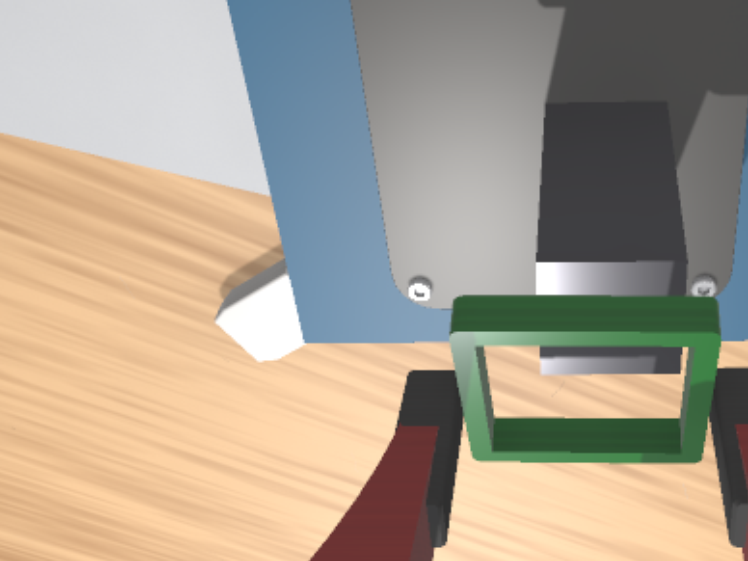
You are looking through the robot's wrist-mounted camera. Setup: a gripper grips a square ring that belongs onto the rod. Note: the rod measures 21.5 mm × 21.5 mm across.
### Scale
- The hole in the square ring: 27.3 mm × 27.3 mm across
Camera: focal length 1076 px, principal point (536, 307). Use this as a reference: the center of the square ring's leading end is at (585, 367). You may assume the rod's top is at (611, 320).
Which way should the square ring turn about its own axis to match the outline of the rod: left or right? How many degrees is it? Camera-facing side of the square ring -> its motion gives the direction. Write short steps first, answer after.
Across its leading end, its midline runs from (464, 366) to (708, 368)
Matched to the rod, that would run from (464, 366) to (708, 368)
So it's rolled about 0°
=> 0°
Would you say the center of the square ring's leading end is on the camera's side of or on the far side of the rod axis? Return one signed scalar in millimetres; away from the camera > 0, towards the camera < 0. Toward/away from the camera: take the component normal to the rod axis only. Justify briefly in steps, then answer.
Leading end at (585, 367), rod at (611, 320)
Gap along the axis ≈ 12.9 mm
Pushed straight on, it lands at (585, 308)
Its miss has a component of 12.4 px towards the camera
Scale that way ≈ 5.27 px/mm
Offset = 12.4 / 5.27 = 2.4 mm
=> -2.4
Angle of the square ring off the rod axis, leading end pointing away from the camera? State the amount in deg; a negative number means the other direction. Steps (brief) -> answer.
If it were straight, the square ring would be seen about 42° from end-on
It's seen about 57° from end-on
Its back end leans 57 - 42 = 15° away from the camera, so its leading end points towards the camera
=> -15
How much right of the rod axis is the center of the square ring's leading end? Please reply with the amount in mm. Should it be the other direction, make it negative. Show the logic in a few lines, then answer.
Leading end at (585, 367), rod at (611, 320)
Gap along the axis ≈ 12.9 mm
Pushed straight on, it lands at (585, 308)
Its miss has a component of 25.3 px left
Scale that way ≈ 6.81 px/mm
Offset = 25.3 / 6.81 = 3.7 mm
=> -3.7
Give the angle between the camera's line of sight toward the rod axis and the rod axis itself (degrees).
39°
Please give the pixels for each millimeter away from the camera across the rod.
5.2
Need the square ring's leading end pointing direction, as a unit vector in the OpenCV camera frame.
[0.04, -0.81, 0.59]
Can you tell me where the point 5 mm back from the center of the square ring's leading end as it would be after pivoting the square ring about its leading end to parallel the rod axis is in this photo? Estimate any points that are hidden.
(585, 392)
